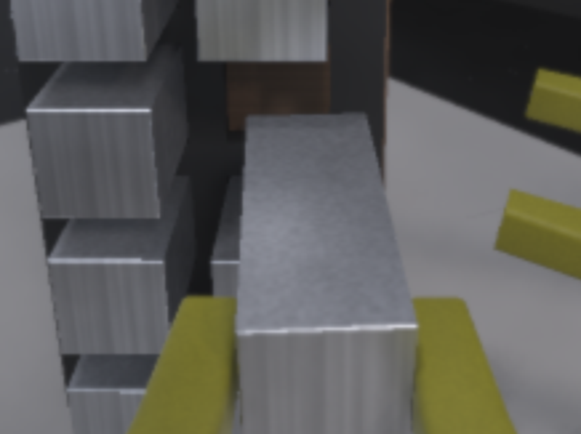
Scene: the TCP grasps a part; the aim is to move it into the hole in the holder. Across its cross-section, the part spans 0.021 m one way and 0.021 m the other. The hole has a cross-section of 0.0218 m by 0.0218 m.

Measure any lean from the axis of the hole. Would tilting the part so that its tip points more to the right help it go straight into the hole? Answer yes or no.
yes
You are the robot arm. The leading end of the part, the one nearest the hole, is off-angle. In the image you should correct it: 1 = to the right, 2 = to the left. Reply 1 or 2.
1
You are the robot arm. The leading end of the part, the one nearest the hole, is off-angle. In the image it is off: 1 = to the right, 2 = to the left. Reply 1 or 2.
2
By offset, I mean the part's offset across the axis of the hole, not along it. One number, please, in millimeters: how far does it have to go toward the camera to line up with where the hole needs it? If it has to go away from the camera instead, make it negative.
+3.4 mm
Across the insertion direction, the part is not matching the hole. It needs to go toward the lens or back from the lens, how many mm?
Toward the lens, 3.4 mm.
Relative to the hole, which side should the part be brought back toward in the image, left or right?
Left
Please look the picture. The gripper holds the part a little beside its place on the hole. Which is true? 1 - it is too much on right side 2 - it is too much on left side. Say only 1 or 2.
1
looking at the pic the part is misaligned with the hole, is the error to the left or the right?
to the right
